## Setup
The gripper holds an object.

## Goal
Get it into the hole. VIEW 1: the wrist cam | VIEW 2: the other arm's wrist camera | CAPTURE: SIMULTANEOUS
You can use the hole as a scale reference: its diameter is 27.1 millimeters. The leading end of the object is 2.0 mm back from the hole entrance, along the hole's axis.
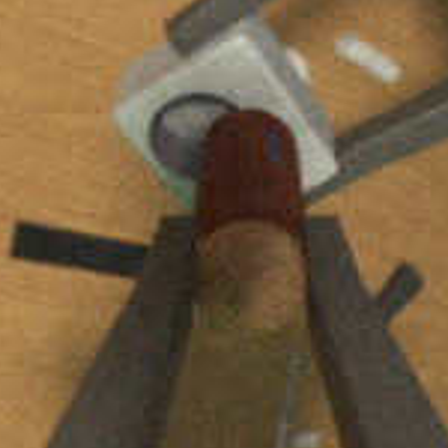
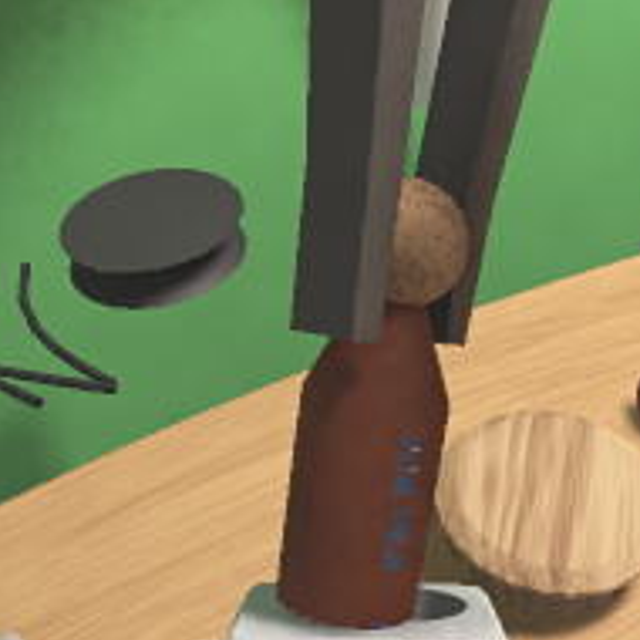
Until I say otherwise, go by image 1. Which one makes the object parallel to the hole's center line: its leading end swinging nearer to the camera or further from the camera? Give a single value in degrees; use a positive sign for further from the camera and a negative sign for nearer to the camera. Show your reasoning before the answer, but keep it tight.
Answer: If it were straight, the object would be seen about 31° from end-on
It's seen about 22° from end-on
Its back end leans 31 - 22 = 9° nearer to the camera, so its leading end points further from the camera
=> -9
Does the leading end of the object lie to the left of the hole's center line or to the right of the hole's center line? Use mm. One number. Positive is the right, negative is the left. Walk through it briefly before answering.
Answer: Leading end at (249, 153), hole at (200, 138)
Gap along the axis ≈ 2.0 mm
Pushed straight in, it lands at (249, 149)
Its miss has a component of 49.3 px to the right
Scale that way ≈ 3.82 px/mm
Offset = 49.3 / 3.82 = 12.9 mm
=> +12.9
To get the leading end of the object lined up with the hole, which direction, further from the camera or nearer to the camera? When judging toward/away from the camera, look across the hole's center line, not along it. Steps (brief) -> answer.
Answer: Image 1: leading end at (249, 153), hole at (200, 138)
Image 2: leading end at (345, 603), hole at (396, 602)
Let g be the gap along the axis, d the offset away from image 1's camera, and s the offset to the right in image 1
s ≈ 12.9 mm
In image 1 it looks 2.7 mm out along the axis: 0.5 g + 0.86 d - 0.05 s = 2.7
In image 2 it looks -0.4 mm out along the axis: 0.97 g + 0.14 d - 0.21 s = -0.4
Solving: g = 2.0 mm, d = 2.7 mm
=> nearer
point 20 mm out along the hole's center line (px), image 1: (196, 180)
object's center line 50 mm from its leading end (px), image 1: (249, 243)
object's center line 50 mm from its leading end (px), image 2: (386, 326)
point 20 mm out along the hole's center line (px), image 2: (398, 498)
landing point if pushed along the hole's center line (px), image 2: (344, 614)
